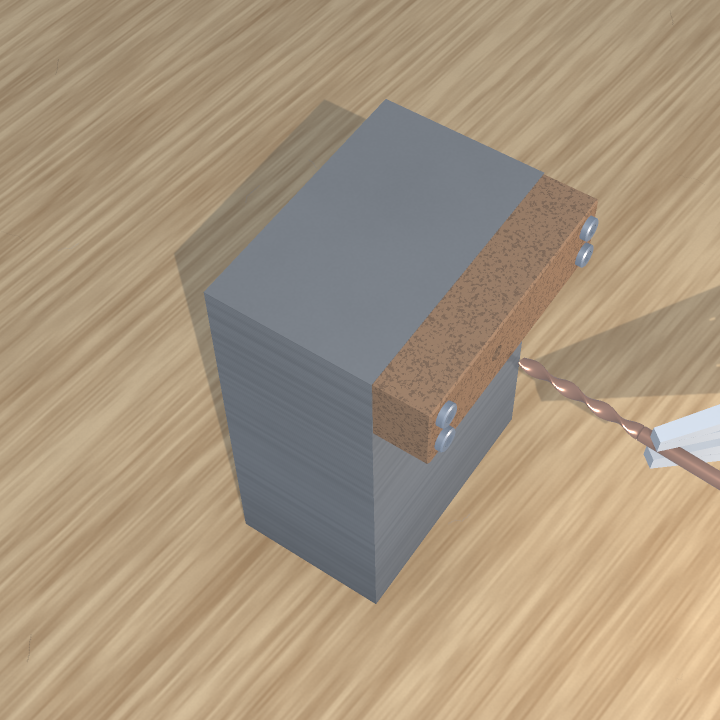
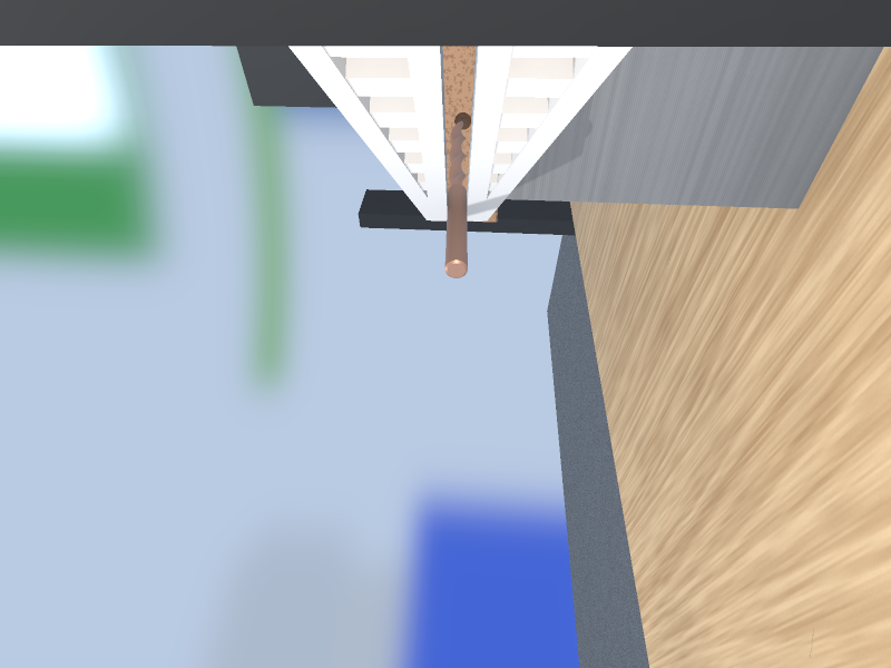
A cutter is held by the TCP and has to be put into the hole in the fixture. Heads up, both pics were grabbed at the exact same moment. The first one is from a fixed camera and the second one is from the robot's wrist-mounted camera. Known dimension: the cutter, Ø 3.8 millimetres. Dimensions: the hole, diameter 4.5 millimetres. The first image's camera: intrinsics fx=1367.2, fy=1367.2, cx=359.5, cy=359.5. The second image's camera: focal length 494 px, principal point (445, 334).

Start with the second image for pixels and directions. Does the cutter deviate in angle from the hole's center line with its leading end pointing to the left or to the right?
left

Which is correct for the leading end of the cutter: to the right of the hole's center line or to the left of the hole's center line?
left

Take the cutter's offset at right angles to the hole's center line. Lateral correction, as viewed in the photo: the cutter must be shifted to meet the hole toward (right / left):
Right

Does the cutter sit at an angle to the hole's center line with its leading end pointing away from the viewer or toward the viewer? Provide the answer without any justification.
toward

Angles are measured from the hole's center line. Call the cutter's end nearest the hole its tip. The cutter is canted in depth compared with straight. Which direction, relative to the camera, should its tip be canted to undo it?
Away from the camera

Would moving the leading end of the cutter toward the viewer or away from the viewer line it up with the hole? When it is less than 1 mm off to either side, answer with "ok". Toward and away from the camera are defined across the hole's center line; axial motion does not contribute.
ok
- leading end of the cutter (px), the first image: (521, 361)
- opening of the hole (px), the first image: (496, 353)
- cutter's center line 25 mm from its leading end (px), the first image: (611, 415)
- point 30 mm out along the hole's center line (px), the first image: (606, 410)
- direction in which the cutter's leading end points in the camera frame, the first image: [-0.80, -0.51, 0.31]
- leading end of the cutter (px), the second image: (458, 127)
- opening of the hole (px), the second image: (463, 121)
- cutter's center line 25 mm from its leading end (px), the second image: (457, 173)
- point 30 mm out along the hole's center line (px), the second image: (456, 169)
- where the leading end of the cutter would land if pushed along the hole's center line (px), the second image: (459, 118)
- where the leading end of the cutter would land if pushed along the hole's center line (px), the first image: (498, 349)

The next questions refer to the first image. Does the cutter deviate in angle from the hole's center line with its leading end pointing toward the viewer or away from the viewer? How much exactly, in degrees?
toward, 1°
